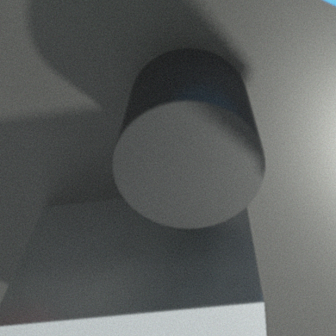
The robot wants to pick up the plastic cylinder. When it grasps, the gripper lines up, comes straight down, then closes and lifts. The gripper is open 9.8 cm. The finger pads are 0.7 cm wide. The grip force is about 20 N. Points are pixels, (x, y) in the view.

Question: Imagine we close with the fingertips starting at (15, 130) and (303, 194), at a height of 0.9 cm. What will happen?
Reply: It slips out as the fingers close.
